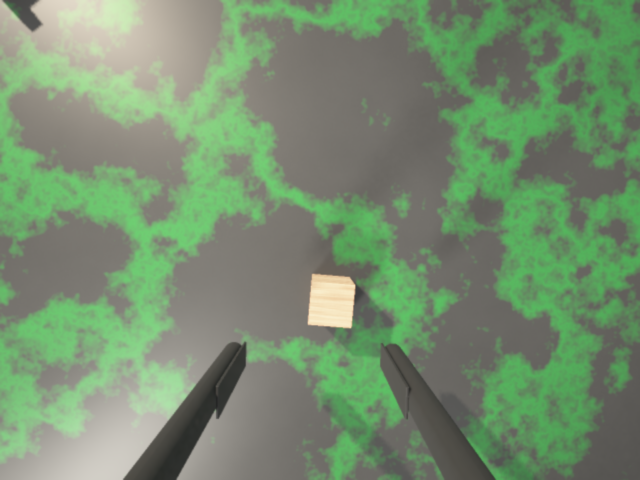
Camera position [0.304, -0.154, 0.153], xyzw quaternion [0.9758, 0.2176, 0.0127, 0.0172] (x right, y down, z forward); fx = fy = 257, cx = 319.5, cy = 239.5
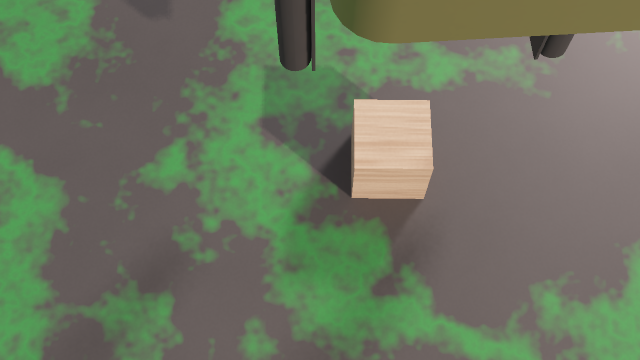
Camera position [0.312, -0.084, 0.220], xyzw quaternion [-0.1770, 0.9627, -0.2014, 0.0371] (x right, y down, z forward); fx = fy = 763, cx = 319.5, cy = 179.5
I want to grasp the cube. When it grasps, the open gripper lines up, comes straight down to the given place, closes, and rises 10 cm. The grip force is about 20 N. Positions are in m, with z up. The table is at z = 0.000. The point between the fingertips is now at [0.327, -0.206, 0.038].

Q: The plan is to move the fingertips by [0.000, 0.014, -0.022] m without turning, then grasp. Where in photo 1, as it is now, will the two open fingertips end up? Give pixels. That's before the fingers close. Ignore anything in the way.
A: [268, 310] and [381, 311]

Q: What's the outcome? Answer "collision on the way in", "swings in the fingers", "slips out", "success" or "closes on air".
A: success
